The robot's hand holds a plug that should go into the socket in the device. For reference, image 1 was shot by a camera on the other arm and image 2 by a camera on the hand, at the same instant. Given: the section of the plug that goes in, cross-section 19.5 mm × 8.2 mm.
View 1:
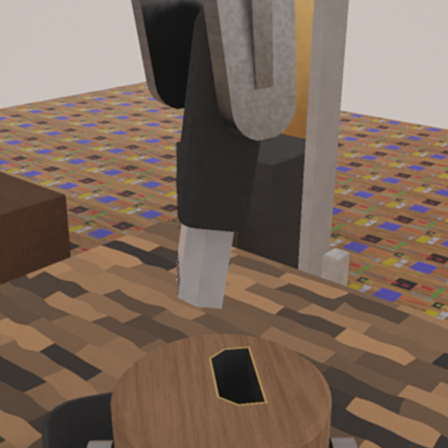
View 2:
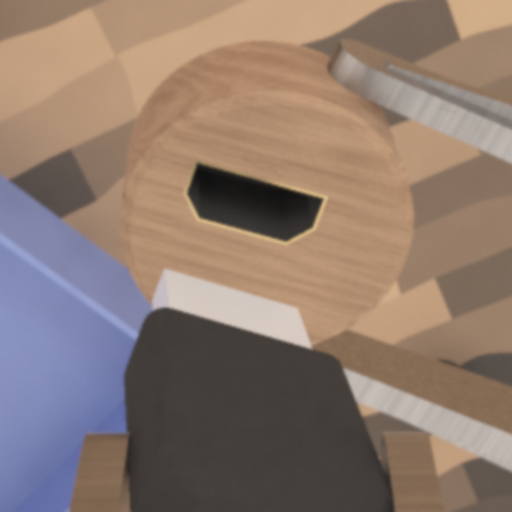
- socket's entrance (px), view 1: (235, 375)
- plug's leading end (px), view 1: (197, 283)
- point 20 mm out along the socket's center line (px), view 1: (235, 290)
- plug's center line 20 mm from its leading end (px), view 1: (210, 191)
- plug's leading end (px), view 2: (221, 314)
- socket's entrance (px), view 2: (252, 205)
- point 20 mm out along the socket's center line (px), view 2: (258, 272)
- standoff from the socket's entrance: 20.7 mm
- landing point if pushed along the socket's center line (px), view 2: (218, 241)
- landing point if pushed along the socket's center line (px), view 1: (199, 370)

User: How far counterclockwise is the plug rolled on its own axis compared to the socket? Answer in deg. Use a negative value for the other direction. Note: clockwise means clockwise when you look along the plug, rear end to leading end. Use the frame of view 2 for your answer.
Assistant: -3

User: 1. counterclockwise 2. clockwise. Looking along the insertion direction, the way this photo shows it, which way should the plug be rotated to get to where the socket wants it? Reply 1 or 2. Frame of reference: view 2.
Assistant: 1

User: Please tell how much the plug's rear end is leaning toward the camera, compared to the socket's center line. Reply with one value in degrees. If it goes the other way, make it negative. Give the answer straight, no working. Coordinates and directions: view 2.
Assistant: 7

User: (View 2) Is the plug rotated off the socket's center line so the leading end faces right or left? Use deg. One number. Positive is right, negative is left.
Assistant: -5

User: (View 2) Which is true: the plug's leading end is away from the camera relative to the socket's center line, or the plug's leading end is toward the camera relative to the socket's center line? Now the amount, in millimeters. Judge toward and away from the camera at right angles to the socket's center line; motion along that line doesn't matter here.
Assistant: 5.7 mm away

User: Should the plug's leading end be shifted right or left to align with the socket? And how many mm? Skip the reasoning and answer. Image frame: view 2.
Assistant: 5.4 mm right

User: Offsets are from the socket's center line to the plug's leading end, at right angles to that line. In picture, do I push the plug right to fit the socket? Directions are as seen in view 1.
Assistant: Yes
